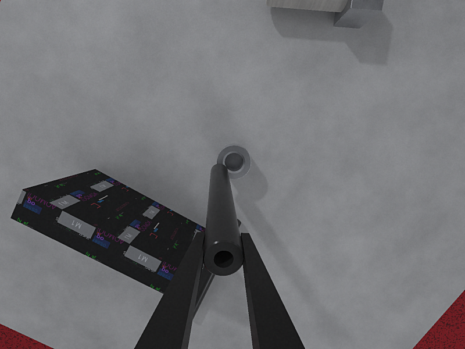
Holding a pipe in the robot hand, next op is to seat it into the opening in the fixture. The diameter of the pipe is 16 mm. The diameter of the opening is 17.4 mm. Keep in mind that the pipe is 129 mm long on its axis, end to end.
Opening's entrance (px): (234, 162)
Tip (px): (219, 172)
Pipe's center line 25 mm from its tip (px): (219, 179)
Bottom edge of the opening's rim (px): (233, 171)
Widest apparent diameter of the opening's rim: 19 px
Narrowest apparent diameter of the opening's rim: 18 px
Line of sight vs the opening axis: 7.7°
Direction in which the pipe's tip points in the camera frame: [-0.07, -0.27, 0.96]
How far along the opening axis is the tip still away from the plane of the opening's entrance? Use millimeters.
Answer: Unclear when looking along the axis: about 0 to 17 mm. A look from the side would help.
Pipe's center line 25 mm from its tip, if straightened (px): (217, 177)
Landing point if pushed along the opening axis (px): (219, 171)
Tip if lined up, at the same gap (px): (234, 162)
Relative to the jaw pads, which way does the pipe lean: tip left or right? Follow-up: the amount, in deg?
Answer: Left, 2.3°
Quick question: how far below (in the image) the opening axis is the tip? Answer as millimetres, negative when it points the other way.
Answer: 8.5
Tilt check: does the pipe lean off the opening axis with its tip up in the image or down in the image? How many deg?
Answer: Up, 4.9°
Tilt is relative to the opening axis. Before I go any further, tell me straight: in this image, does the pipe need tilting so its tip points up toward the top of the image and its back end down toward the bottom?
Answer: No
